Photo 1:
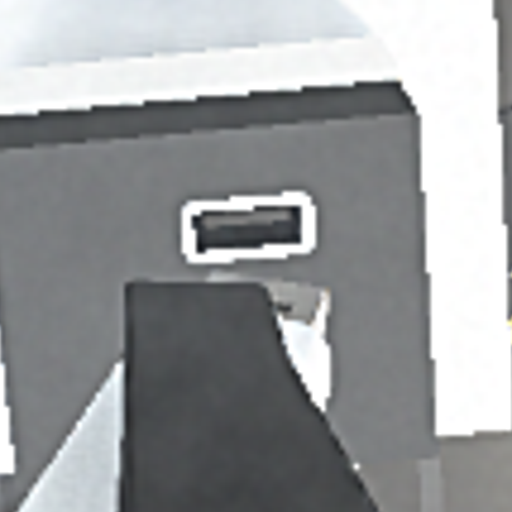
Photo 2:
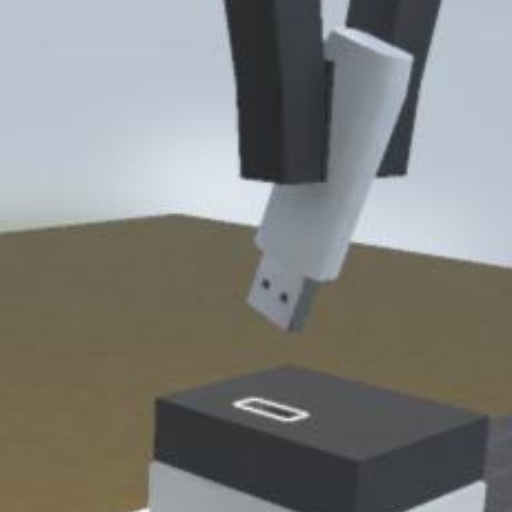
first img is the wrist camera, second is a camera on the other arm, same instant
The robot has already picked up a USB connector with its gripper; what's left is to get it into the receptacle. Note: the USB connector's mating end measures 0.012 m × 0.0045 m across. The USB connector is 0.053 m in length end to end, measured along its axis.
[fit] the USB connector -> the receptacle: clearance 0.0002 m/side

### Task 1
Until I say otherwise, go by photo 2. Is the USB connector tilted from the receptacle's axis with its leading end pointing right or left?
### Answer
Left

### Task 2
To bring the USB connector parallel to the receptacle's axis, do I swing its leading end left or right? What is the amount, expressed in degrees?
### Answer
15 degrees right

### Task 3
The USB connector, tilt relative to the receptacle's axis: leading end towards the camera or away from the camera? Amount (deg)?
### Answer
11 degrees away

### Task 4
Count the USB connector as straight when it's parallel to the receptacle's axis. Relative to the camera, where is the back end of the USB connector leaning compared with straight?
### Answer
Toward the camera

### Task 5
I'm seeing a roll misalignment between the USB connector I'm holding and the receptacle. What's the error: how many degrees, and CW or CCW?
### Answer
7° CW

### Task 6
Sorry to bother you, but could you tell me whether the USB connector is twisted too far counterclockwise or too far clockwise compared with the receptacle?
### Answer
Clockwise

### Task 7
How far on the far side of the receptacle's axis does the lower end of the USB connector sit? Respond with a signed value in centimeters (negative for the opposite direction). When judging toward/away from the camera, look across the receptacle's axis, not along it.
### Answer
0.1

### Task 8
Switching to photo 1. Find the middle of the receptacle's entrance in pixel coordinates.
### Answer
(248, 228)

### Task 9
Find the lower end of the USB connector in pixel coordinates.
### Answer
(268, 298)

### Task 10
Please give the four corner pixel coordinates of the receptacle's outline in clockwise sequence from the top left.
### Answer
(190, 212), (301, 202), (304, 243), (194, 253)

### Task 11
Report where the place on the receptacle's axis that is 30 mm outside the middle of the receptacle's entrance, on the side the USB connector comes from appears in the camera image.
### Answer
(271, 349)

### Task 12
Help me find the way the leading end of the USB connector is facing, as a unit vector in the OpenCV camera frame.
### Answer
[0.31, -0.25, 0.92]

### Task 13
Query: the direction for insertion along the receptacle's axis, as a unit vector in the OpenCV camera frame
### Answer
[0.00, -0.21, 0.98]

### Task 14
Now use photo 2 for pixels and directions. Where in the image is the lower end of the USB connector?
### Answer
(274, 316)

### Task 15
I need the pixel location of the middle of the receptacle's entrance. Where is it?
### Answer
(270, 409)

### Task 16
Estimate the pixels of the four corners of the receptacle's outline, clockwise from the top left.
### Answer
(238, 404), (254, 400), (303, 414), (287, 419)

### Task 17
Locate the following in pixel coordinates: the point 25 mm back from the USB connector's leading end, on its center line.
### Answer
(317, 196)

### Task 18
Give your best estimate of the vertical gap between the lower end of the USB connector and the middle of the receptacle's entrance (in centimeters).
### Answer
1.8

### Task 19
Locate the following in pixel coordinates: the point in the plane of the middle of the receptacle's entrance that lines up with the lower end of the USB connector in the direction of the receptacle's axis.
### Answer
(268, 408)

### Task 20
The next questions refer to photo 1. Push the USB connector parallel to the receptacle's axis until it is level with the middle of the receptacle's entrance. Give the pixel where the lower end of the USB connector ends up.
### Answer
(254, 230)
